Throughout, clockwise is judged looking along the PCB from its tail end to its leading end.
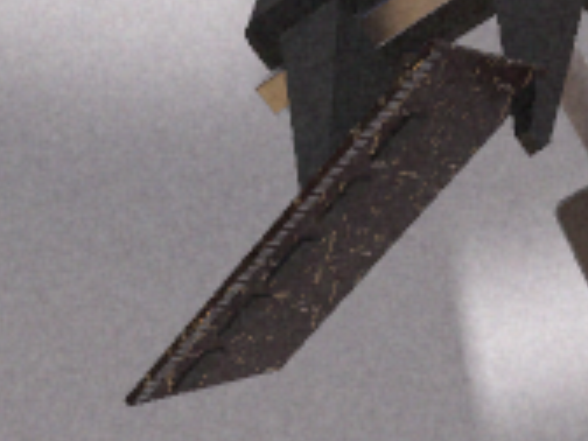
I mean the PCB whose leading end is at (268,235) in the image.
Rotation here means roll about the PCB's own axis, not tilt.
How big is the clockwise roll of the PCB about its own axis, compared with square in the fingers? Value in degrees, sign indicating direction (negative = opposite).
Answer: +16
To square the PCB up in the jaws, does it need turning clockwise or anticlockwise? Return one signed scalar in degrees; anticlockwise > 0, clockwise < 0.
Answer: +16
